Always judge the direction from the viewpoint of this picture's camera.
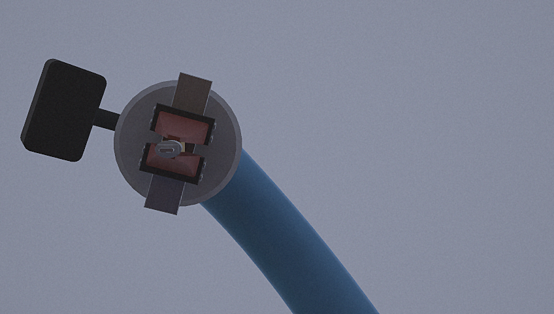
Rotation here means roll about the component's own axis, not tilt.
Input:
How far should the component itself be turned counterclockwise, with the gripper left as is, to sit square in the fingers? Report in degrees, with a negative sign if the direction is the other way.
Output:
-16
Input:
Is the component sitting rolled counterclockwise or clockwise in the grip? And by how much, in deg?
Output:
16 deg counterclockwise
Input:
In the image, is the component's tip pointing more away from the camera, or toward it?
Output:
toward
